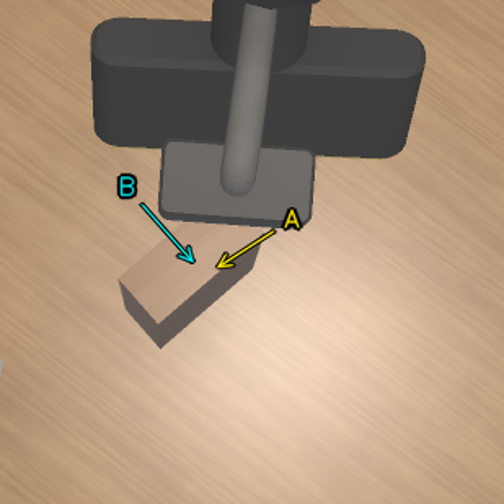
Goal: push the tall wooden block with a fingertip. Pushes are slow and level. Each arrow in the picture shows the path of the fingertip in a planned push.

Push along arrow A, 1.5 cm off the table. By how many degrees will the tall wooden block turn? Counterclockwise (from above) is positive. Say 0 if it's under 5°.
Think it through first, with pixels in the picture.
The push goes from (273, 231) to (218, 266).
In the picture, it goes mostly left.
The center of mass is at (190, 273). Projected to the push's height, it's at (189, 284).
The push's line passes through the center of mass.
Pushing left, through the center of mass, slides it with almost no turn.
Answer: 0
